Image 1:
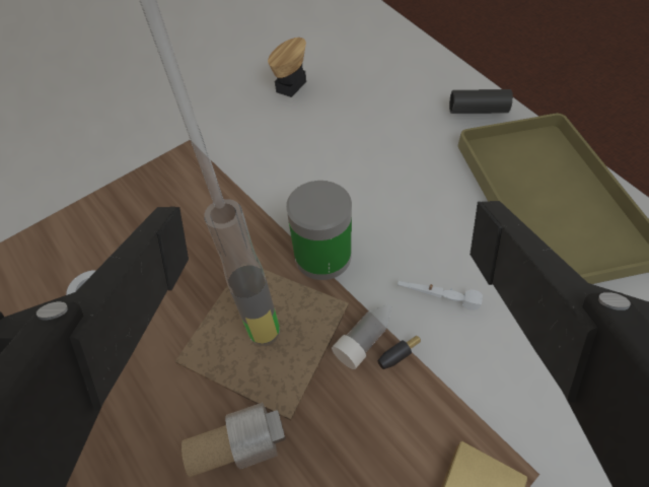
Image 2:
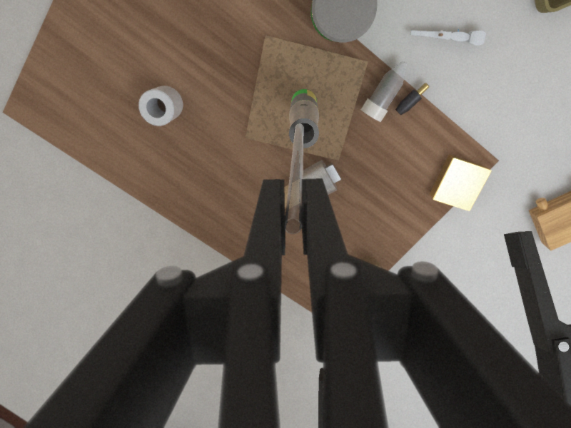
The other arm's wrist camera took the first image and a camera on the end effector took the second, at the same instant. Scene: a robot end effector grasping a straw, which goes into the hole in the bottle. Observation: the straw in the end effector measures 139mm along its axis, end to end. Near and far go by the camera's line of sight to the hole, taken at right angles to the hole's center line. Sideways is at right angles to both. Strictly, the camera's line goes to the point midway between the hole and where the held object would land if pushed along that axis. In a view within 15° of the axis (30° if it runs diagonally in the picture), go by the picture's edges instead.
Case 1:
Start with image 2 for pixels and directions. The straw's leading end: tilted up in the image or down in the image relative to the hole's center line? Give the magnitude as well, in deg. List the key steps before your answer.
Leading end at (299,127)
50 mm back along its center line: (298,148)
If it were straight, that would be at (298,149)
The difference has a component of 0.4 px up in the image
At about 2.04 px/mm, that's 0.4 / 2.04 = 0.2 mm
Its back end leans asin(0.2 / 50) = 0° that way
So: 0 degrees

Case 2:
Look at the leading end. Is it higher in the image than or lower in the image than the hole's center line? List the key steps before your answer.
Leading end at (299,127), hole at (303,133)
Gap along the axis ≈ 1.7 mm
Pushed straight in, it lands at (299,127)
Its miss has a component of 6.2 px up in the image
Scale that way ≈ 1.67 px/mm
Offset = 6.2 / 1.67 = 3.7 mm
So: Higher
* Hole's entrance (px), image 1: (223,213)
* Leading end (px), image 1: (219,204)
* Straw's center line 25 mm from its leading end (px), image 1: (206,166)
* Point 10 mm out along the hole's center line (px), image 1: (218,199)
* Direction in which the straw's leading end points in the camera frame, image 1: [0.04, 0.59, 0.81]
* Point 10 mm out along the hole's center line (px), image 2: (303,137)
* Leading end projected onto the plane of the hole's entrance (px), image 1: (220,206)
